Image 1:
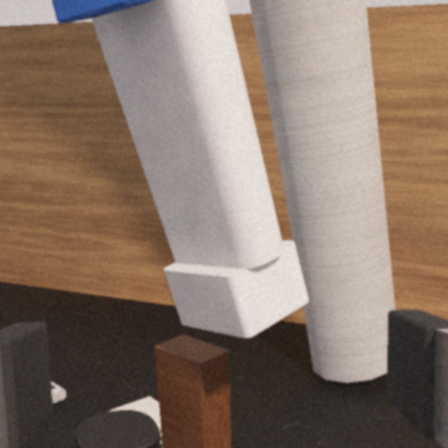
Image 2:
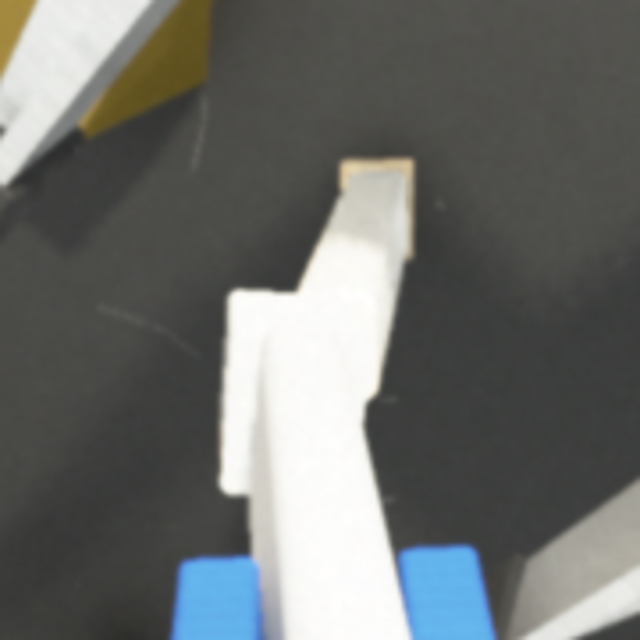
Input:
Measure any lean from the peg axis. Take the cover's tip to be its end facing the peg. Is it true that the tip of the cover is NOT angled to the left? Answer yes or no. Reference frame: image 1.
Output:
yes

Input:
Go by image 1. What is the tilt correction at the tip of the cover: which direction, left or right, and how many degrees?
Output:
Left, 14°

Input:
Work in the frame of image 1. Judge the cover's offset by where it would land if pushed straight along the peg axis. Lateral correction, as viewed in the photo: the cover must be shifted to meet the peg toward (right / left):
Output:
Left

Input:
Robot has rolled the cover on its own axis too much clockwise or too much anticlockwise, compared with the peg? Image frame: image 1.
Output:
clockwise

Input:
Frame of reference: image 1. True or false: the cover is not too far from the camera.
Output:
True

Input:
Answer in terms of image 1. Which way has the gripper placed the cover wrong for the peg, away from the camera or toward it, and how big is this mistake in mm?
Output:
Toward the camera, 11.2 mm.
